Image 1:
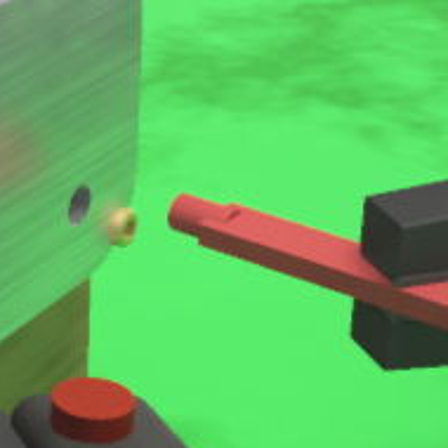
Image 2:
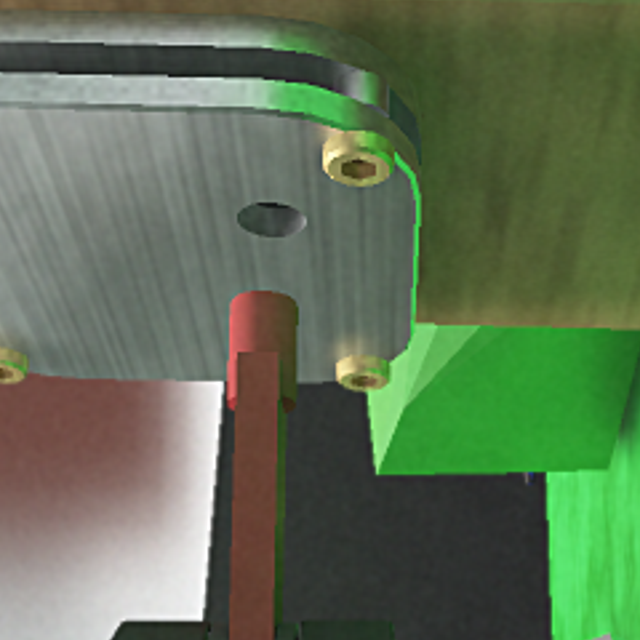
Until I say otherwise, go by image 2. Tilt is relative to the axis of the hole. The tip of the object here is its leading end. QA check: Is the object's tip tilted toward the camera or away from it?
The tip is tilted 3° toward the camera.

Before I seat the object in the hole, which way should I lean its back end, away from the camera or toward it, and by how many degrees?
Toward the camera, by 3 degrees.

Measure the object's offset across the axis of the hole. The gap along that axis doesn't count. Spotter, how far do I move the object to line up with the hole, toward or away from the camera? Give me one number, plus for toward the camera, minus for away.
-7.5 mm
